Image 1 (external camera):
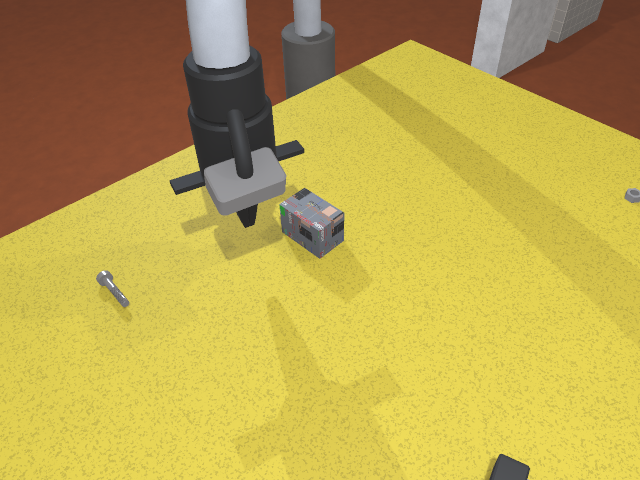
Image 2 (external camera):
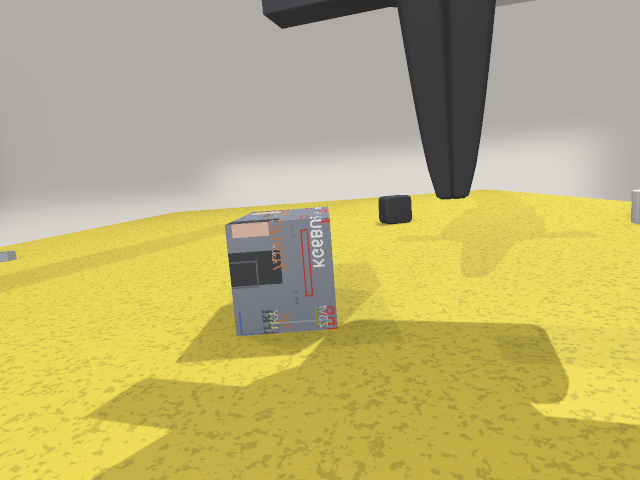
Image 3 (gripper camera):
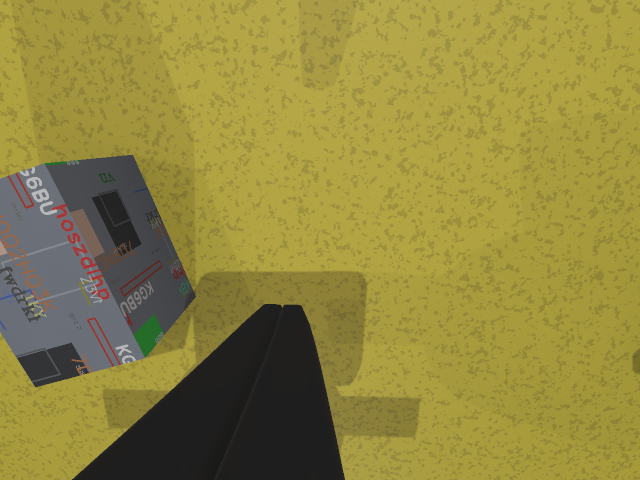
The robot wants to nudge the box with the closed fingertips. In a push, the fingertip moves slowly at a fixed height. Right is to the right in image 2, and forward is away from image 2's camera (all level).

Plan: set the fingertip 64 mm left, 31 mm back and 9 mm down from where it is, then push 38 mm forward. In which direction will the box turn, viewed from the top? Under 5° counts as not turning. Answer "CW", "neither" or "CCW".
neither
